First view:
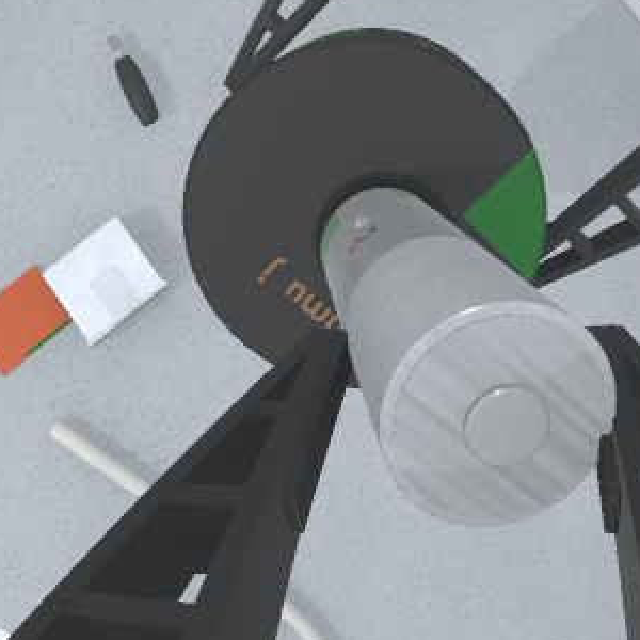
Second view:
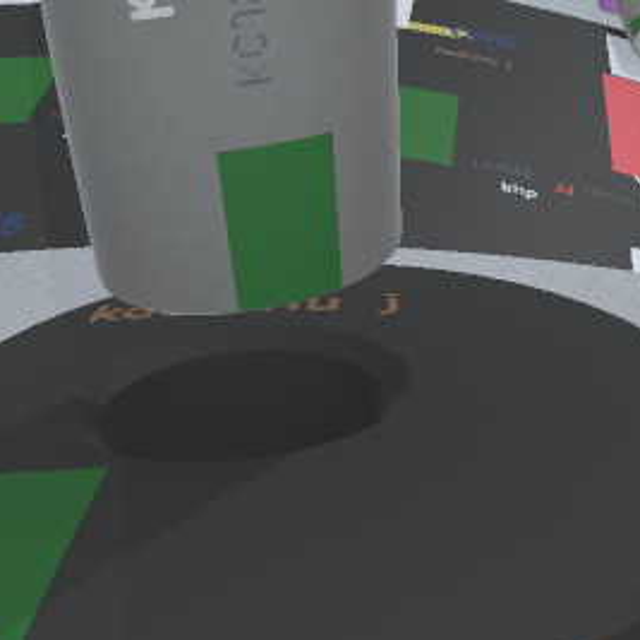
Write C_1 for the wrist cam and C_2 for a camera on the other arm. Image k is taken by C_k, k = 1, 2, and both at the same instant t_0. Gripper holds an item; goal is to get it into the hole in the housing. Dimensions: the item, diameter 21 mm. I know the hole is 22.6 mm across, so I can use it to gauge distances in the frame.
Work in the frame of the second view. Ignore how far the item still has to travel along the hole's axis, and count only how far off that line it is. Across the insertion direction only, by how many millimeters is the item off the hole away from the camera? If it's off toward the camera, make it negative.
-1.6 mm

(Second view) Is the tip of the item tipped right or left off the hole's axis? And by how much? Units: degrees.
right, 3°

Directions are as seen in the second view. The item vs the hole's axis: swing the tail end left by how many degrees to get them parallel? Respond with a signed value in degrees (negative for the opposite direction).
-3

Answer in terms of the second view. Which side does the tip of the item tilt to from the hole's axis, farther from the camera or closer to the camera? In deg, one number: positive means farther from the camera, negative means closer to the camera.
10

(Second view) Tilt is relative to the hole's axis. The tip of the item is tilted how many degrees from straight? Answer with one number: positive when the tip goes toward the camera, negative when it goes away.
-10°

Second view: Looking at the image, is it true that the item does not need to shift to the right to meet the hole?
Yes

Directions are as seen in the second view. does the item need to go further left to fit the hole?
yes
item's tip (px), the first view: [382, 249]
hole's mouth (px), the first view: [384, 240]
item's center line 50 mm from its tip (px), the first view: [449, 345]
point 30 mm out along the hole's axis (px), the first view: [383, 304]
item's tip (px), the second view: [248, 245]
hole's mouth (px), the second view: [238, 381]
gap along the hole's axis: 11.0 mm
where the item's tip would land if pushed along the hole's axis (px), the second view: [258, 387]
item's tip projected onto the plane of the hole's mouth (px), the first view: [383, 229]

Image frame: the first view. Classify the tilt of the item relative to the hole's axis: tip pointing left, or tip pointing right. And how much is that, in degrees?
left, 8°

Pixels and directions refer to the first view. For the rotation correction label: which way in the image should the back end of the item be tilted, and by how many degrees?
Left, 8°
